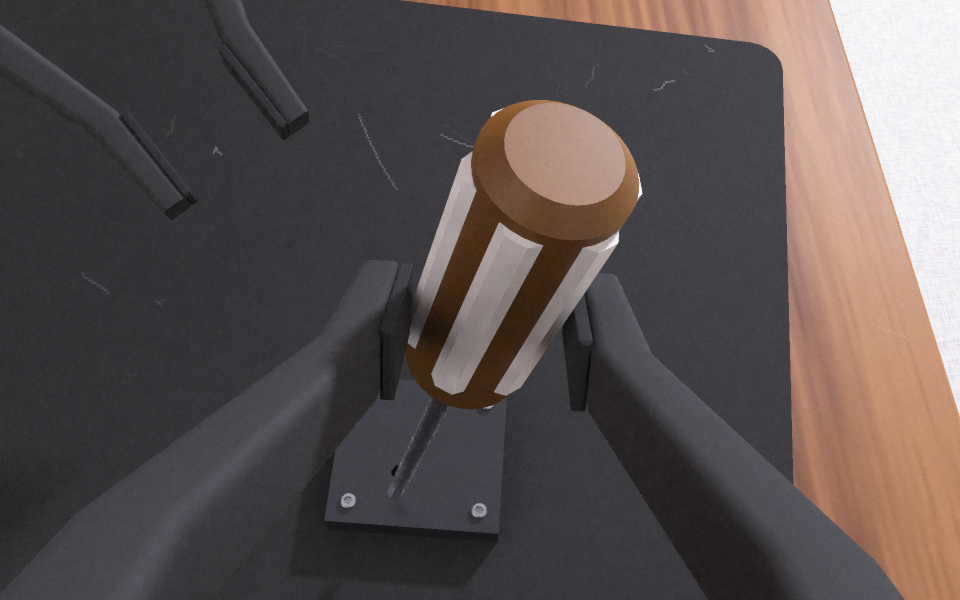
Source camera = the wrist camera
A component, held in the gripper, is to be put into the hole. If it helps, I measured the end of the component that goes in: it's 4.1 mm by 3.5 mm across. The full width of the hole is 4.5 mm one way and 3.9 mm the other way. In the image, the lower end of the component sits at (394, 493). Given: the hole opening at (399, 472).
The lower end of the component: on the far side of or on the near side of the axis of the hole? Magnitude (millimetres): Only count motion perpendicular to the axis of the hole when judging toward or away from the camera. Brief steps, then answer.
Tip at (394, 493), hole at (399, 472)
Gap along the axis ≈ 6.3 mm
Pushed straight in, it lands at (396, 500)
Its miss has a component of 27.1 px to the near side
Scale that way ≈ 3.64 px/mm
Offset = 27.1 / 3.64 = 7.4 mm
=> Near side, 7.4 mm

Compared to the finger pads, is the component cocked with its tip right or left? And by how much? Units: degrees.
Left, 12 degrees

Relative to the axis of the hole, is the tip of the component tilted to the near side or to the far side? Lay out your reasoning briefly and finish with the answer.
Tip at (394, 493)
50 mm back along its center line: (429, 423)
If it were straight, that would be at (380, 420)
The difference has a component of 11.0 px to the near side
At about 4.46 px/mm, that's 11.0 / 4.46 = 2.5 mm
Its tail end leans asin(2.5 / 50) = 3° that way, so its tip points to the far side
=> Far side

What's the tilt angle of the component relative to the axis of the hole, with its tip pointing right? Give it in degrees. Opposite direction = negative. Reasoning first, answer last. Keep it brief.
Tip at (394, 493)
50 mm back along its center line: (429, 423)
If it were straight, that would be at (380, 420)
The difference has a component of 48.0 px right
At about 4.8 px/mm, that's 48.0 / 4.8 = 10.0 mm
Its tail end leans asin(10.0 / 50) = 12° that way, so its tip points left
=> -12

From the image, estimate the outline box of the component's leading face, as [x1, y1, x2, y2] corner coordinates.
[387, 486, 402, 500]

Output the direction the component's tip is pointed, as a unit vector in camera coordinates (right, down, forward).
[-0.23, 0.47, 0.85]

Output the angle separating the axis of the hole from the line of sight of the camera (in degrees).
19 degrees

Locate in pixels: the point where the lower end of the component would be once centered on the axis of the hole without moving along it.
(397, 464)
